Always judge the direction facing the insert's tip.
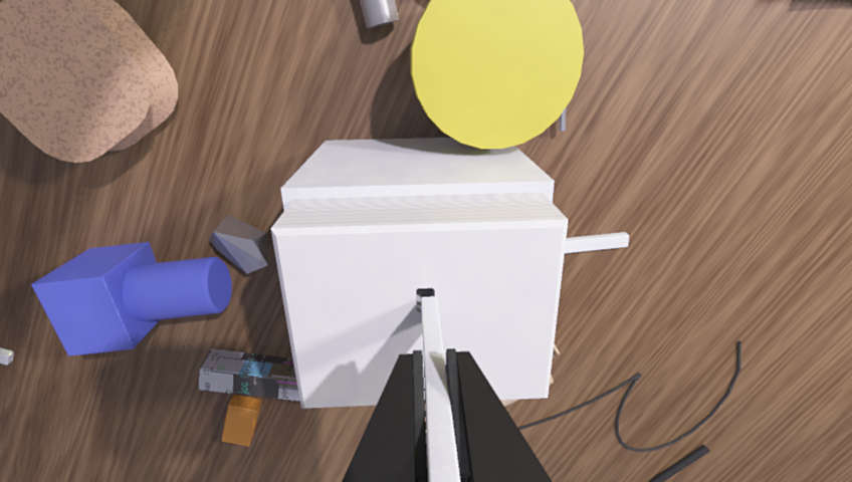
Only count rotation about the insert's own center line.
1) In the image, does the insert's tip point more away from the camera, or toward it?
Away
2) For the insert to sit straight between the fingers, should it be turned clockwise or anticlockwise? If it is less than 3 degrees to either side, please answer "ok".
ok
